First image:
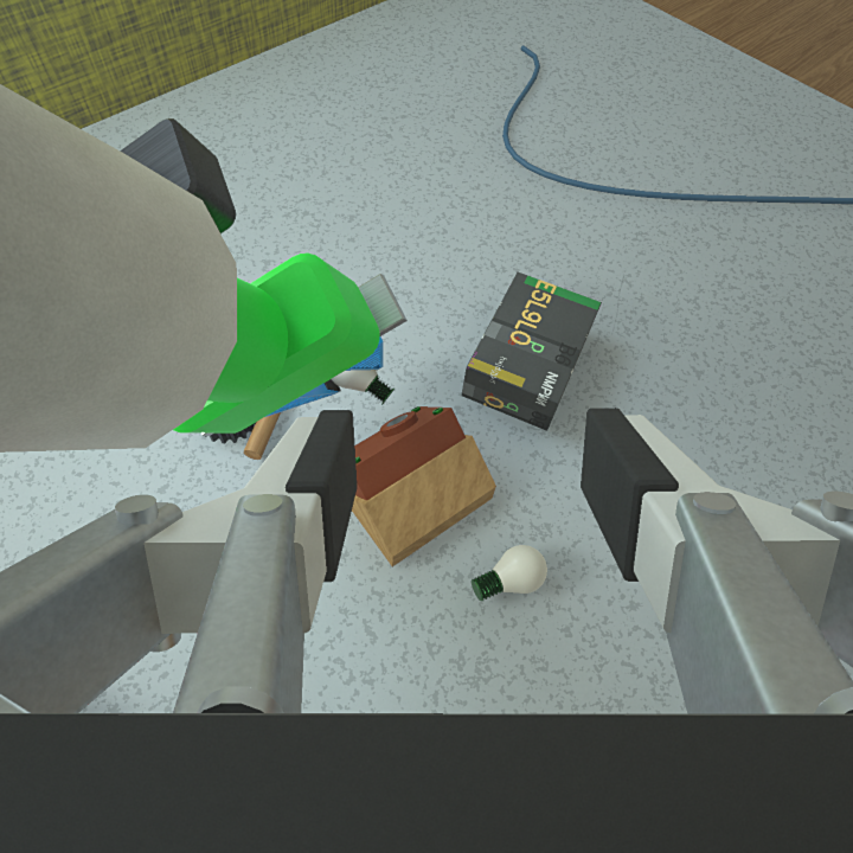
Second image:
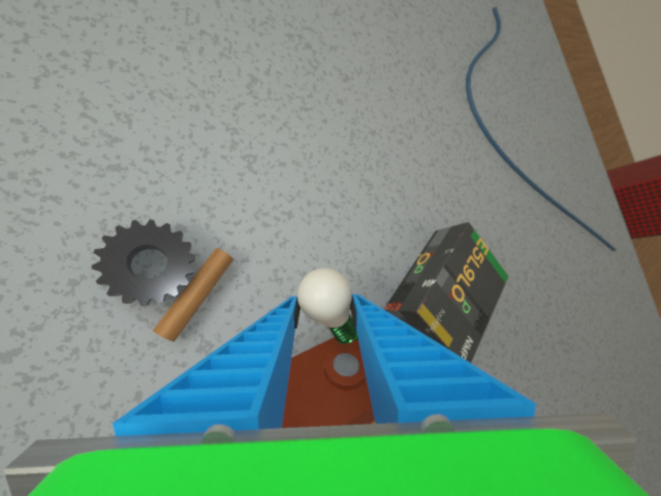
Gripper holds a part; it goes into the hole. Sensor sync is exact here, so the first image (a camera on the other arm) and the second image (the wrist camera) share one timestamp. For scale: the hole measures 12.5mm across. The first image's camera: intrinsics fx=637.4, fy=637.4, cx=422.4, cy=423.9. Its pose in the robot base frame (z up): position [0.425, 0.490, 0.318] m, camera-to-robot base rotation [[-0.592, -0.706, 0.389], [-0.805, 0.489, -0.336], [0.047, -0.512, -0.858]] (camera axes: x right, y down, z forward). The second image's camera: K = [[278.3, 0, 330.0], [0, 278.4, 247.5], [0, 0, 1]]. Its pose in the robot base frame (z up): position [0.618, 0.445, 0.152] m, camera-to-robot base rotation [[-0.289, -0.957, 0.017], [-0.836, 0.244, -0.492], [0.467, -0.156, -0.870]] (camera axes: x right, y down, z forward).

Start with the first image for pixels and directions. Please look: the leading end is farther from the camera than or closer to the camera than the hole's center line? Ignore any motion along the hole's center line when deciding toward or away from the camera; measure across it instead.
Farther

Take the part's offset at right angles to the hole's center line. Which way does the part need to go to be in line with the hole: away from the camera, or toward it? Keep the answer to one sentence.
It needs to go toward the camera.

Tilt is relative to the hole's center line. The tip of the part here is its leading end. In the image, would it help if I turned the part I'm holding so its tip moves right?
No

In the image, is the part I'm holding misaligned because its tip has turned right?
Yes

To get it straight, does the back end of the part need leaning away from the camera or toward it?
Toward the camera

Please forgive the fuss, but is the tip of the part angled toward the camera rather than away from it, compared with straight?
Yes
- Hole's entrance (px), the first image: (397, 420)
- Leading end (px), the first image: (388, 396)
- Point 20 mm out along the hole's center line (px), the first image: (380, 386)
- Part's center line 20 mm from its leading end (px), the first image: (358, 373)
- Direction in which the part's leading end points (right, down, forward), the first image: [0.79, 0.61, 0.06]
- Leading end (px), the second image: (347, 334)
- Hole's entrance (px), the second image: (346, 364)
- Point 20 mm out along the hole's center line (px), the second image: (350, 336)
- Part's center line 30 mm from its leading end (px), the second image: (321, 288)
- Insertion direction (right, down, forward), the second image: [-0.07, 0.84, 0.53]
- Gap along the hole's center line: 12 mm
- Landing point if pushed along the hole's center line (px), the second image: (344, 350)
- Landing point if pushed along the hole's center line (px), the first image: (398, 416)
